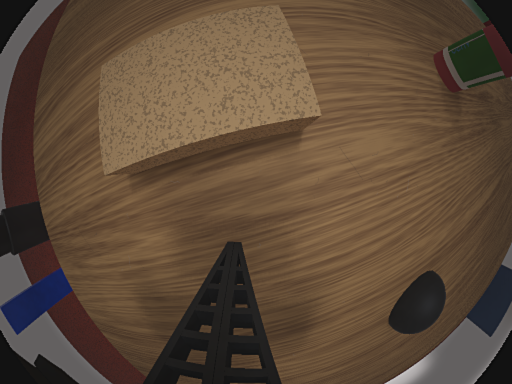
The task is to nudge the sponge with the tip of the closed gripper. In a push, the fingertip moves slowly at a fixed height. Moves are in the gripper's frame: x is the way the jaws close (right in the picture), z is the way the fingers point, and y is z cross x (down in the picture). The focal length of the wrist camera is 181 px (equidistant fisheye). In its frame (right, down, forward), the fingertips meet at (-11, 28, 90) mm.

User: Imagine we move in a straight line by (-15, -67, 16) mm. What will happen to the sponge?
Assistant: It slides along with almost no turn.

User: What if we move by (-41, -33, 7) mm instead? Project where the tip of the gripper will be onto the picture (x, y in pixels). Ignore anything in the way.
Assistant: (156, 182)

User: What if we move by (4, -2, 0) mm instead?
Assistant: (241, 244)
